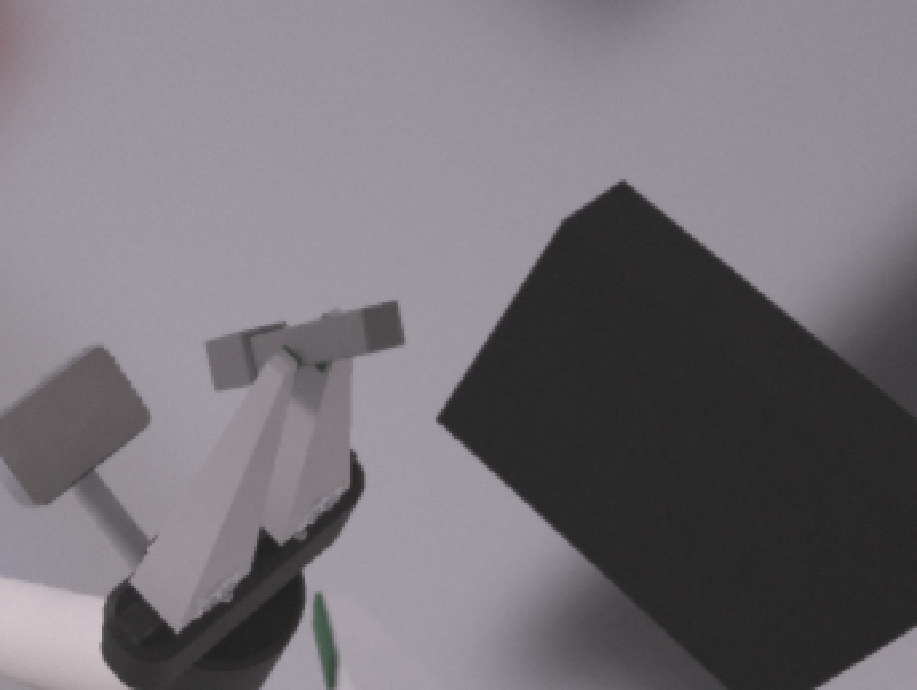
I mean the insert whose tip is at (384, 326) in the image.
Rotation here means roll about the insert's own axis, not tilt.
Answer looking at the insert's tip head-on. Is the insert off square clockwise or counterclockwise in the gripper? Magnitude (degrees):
clockwise, 22.4°

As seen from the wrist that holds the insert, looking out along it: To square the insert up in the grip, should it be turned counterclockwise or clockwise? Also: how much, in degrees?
clockwise, 22.4°

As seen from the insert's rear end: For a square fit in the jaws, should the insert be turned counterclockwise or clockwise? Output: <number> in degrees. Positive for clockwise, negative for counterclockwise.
22.4
